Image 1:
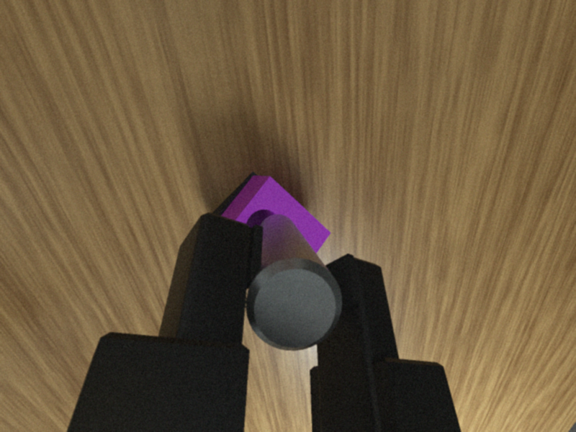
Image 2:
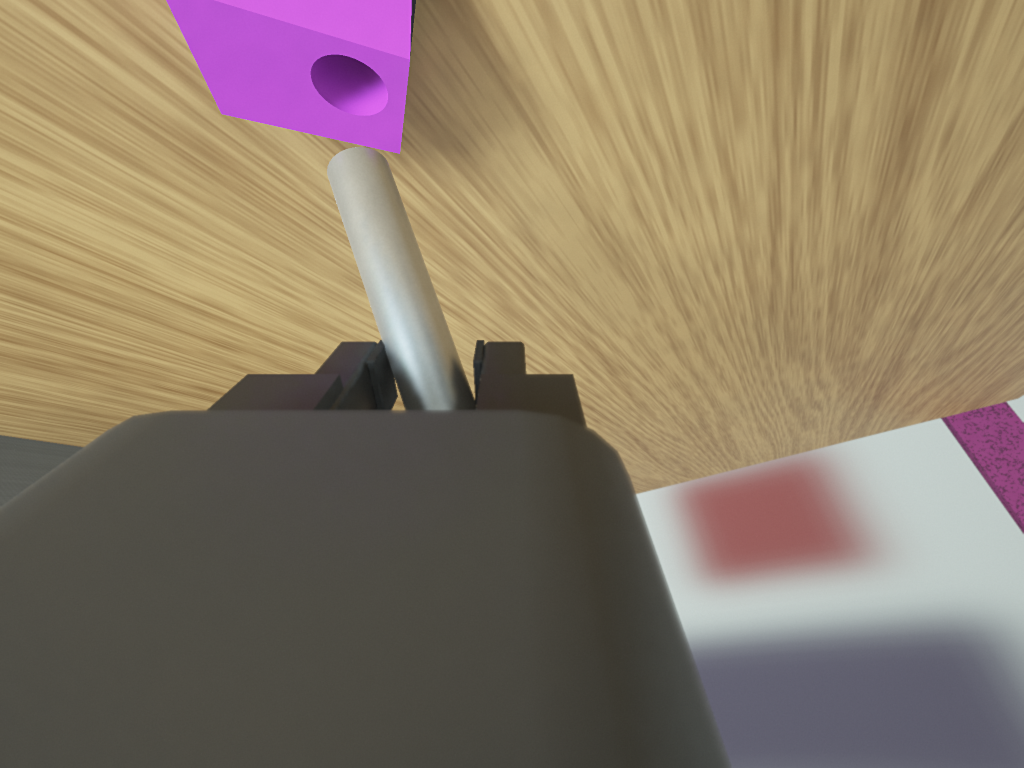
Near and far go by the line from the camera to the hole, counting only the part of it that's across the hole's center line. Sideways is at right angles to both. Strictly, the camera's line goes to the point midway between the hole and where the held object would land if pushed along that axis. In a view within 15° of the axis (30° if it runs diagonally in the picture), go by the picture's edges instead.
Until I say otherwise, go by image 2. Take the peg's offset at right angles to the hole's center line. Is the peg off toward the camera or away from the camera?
away from the camera

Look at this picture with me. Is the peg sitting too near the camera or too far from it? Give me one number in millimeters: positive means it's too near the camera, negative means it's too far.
-1 mm

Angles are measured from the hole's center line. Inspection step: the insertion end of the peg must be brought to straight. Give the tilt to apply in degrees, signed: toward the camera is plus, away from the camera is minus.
13°

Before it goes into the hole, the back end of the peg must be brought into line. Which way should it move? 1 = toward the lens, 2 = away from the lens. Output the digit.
2

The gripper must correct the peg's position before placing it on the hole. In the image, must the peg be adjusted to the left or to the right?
To the left

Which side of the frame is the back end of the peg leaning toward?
Right

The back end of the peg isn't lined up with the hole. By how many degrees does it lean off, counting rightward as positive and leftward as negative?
+17°
